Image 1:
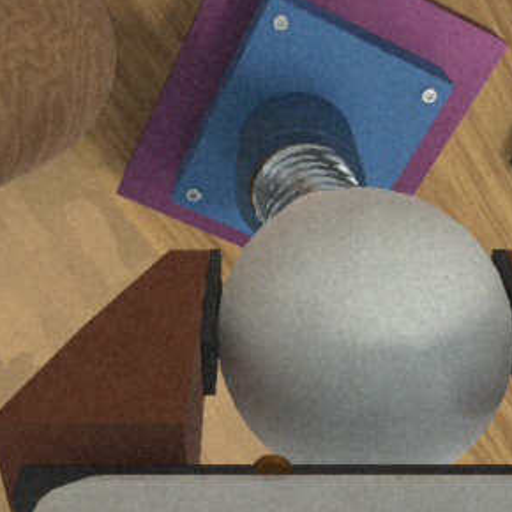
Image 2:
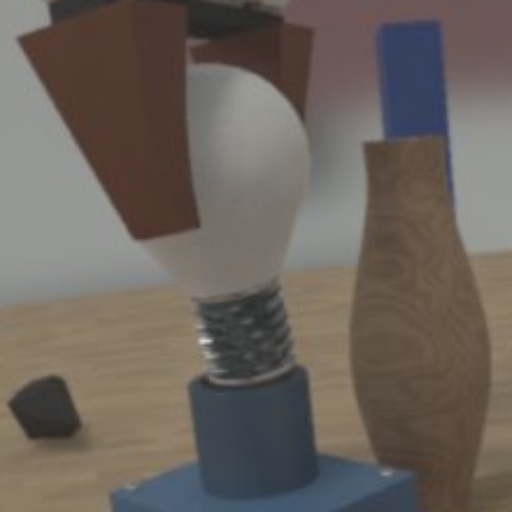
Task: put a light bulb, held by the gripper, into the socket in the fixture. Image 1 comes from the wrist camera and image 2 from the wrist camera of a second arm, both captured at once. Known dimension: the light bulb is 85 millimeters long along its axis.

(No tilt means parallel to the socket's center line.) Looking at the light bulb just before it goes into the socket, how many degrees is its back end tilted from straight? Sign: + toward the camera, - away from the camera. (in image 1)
-4°
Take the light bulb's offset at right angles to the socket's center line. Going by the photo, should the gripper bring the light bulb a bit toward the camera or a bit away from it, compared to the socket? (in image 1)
A bit away from the camera, 2.1 mm.
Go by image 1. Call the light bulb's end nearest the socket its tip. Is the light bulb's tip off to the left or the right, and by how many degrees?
The left, 8°
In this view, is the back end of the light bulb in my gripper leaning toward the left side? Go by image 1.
No
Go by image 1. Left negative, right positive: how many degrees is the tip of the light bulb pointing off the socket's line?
-8°
